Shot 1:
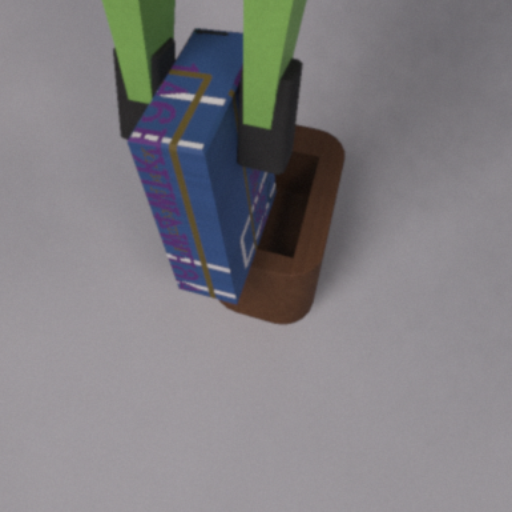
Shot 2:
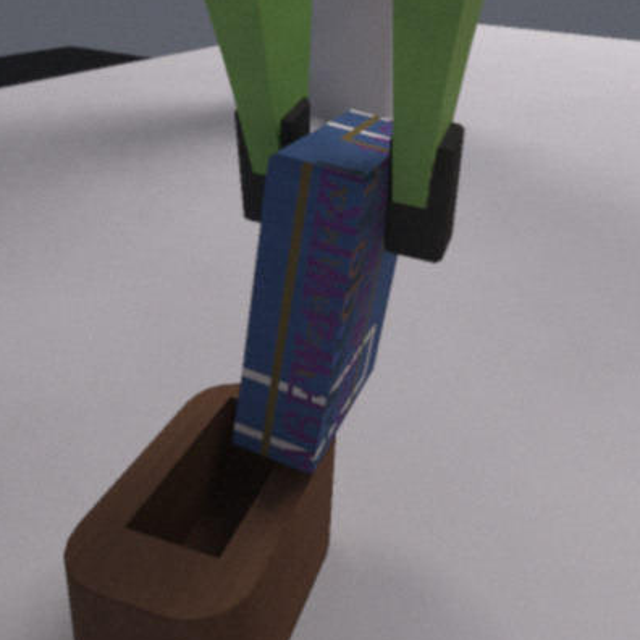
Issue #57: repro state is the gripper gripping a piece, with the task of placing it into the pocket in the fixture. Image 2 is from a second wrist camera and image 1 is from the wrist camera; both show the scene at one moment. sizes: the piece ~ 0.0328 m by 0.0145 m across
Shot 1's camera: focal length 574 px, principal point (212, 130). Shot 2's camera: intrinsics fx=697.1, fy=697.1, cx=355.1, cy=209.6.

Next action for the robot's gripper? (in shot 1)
Swing the piece's upper end 6° right, pivoting on its tip. Move the piece 11.9 mm right and 15.4 mm away from the camera. Then push it straight in.
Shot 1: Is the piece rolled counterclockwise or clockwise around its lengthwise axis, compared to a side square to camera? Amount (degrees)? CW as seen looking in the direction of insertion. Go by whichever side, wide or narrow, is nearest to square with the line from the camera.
28° clockwise
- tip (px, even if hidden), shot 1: (230, 239)
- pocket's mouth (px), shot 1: (278, 197)
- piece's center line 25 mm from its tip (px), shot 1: (217, 176)
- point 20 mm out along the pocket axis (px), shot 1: (283, 148)
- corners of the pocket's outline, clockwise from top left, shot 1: (265, 144), (319, 156), (293, 258), (232, 242)
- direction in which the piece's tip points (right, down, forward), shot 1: [0.13, 0.69, 0.71]
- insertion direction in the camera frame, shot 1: [0.03, 0.68, 0.74]
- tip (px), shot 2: (309, 405)
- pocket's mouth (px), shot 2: (225, 465)
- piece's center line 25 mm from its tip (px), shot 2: (330, 289)
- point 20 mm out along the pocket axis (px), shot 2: (224, 364)
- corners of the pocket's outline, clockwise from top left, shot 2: (230, 396), (306, 416), (219, 558), (123, 527)
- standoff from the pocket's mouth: 2.1 mm
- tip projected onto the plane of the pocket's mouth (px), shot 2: (309, 414)
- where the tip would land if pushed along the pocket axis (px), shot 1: (230, 244)
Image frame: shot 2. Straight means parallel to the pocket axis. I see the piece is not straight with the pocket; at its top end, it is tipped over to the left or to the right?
It is tipped to the right.
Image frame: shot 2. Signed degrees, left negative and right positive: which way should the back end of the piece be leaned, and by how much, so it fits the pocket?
-6°
